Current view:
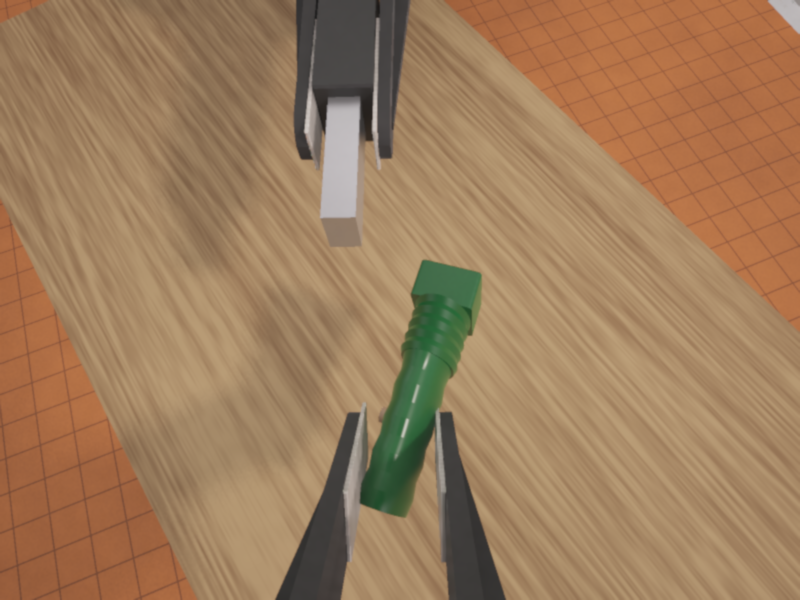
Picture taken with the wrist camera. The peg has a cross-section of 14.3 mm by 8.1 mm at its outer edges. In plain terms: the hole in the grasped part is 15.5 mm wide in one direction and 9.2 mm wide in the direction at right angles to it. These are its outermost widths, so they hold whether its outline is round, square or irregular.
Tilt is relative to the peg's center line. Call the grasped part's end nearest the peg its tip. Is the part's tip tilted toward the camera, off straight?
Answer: Yes.

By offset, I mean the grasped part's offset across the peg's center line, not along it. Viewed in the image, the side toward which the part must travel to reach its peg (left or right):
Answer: Left

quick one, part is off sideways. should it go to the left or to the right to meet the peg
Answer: to the left

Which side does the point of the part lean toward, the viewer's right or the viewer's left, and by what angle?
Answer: The viewer's right, 18°

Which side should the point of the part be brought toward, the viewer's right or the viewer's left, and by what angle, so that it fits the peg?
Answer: The viewer's left, 18°

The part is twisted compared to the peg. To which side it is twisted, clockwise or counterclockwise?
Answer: Counterclockwise

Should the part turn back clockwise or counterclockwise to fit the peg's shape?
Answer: clockwise

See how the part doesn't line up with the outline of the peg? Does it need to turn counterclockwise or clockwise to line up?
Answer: clockwise

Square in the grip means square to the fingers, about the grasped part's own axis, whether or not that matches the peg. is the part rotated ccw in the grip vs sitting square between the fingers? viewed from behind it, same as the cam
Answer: yes

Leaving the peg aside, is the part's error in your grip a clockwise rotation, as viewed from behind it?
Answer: No

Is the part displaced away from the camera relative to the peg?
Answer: Yes
